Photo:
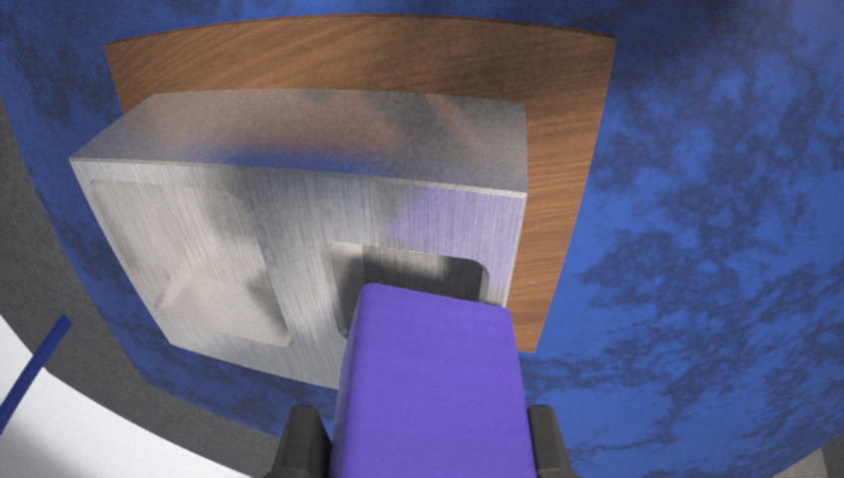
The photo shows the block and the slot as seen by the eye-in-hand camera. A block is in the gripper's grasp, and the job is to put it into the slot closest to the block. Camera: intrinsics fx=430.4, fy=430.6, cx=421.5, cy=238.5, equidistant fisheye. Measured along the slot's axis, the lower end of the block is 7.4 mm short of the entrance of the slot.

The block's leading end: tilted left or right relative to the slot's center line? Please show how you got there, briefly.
Leading end at x=420, y=341
30 mm back along its center line: x=420, y=431
If it were straight, that would be at x=398, y=430
The difference has a component of 21.0 px right
At about 3.8 px/mm, that's 21.0 / 3.8 = 5.5 mm
Its rear end leans asin(5.5 / 30) = 11° that way, so its leading end points left
Answer: left

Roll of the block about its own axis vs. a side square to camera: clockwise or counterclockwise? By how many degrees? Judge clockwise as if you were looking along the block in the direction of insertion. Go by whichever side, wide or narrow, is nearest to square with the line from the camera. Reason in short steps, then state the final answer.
Across its leading end, its midline runs from x=350, y=328 to x=486, y=351
Square to the camera, that would run from x=349, y=340 to x=491, y=340
So it's rolled about 16° clockwise
Answer: 16° clockwise

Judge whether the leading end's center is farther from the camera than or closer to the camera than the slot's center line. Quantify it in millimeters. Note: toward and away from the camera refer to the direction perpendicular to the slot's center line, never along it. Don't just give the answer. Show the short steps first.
Leading end at x=420, y=341, slot at x=403, y=308
Gap along the axis ≈ 7.4 mm
Pushed straight in, it lands at x=424, y=322
Its miss has a component of 8.7 px farther from the camera
Scale that way ≈ 1.96 px/mm
Offset = 8.7 / 1.96 = 4.4 mm
Answer: 4.4 mm farther

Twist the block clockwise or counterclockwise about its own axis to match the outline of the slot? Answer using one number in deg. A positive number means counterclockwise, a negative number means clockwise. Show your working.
Across its leading end, its midline runs from x=350, y=328 to x=486, y=351
Matched to the slot, that would run from x=349, y=340 to x=491, y=340
So it's rolled about 16° clockwise
Answer: 16

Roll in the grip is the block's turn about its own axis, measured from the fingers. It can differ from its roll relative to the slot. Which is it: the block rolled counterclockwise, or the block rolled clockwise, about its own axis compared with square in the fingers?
clockwise

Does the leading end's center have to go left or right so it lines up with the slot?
left

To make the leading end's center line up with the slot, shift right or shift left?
left

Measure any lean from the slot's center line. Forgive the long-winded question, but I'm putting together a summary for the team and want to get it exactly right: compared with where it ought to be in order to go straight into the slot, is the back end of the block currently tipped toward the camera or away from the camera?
Toward

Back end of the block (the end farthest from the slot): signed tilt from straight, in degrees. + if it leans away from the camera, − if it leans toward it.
-3°

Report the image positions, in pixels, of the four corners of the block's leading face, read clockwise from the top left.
x=362, y=280, x=515, y=308, x=462, y=385, x=340, y=366

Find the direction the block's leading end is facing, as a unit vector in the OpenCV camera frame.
[0.00, -0.65, 0.76]

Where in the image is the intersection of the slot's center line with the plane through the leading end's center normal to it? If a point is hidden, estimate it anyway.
x=398, y=326
